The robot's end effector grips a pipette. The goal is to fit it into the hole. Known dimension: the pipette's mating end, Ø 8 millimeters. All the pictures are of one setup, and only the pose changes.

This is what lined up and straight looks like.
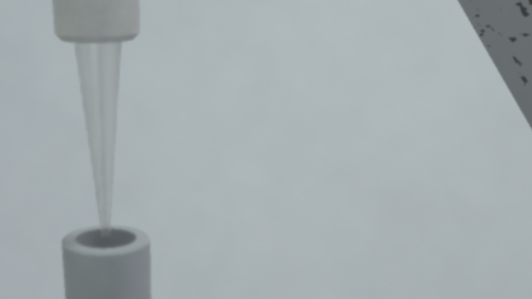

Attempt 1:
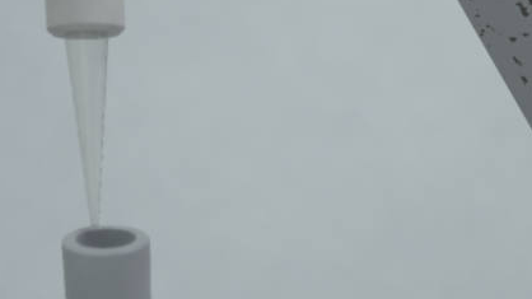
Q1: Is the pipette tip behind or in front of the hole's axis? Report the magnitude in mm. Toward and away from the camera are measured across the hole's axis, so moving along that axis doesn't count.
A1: 4.8 mm behind

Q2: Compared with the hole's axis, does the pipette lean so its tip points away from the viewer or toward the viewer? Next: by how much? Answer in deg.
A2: 13° toward

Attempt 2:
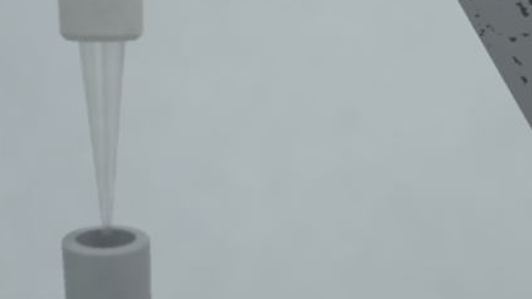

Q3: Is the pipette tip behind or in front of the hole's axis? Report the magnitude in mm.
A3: 1.8 mm behind

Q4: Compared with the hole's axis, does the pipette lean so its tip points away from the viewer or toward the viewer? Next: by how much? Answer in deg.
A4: 2° toward

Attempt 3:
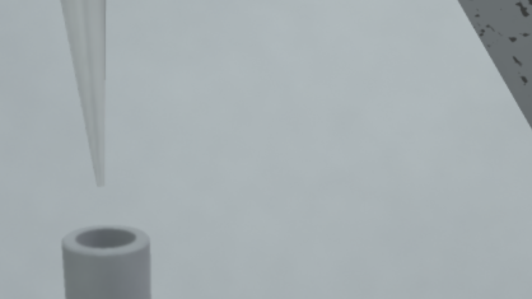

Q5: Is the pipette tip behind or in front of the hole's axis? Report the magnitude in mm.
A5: 9.0 mm behind

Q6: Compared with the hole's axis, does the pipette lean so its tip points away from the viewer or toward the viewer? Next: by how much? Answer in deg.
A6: 3° away

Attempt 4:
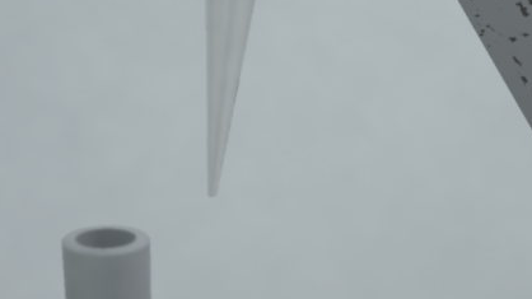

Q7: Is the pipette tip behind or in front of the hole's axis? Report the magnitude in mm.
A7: 8.3 mm in front

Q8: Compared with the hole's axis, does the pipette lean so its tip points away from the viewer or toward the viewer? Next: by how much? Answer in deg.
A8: 6° away
